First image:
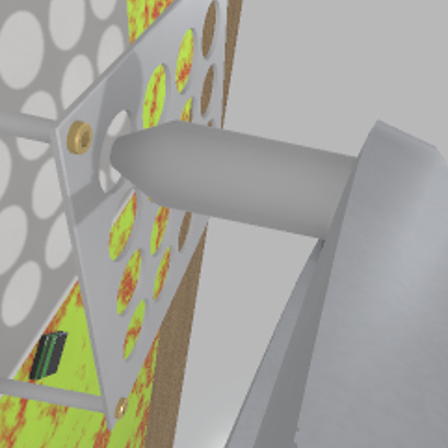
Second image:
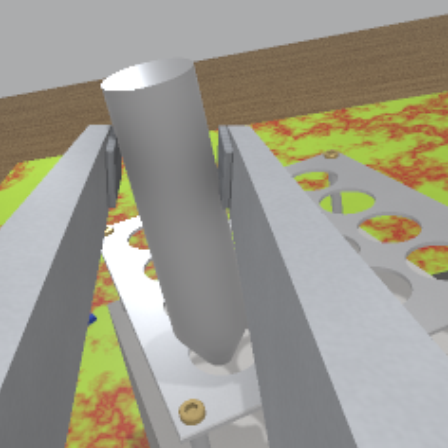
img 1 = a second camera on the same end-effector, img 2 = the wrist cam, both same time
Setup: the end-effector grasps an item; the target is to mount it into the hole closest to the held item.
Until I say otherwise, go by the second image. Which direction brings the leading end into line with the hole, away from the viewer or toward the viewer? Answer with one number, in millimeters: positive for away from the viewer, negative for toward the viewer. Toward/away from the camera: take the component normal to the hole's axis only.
+4

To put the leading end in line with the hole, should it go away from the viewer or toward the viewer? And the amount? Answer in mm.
4 mm away

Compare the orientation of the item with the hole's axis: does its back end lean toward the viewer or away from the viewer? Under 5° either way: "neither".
neither

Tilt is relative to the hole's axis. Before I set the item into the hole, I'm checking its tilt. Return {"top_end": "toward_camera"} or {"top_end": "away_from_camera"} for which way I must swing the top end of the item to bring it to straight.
{"top_end": "away_from_camera"}
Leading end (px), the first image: (117, 152)
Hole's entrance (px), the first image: (119, 152)
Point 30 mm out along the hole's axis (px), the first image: (237, 178)
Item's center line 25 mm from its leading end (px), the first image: (219, 173)
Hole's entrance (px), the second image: (225, 347)
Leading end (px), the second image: (219, 355)
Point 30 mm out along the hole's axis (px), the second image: (206, 261)
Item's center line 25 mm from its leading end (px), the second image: (201, 284)
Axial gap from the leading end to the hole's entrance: 1 mm
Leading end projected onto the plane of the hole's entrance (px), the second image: (220, 359)
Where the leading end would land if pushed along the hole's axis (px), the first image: (111, 150)
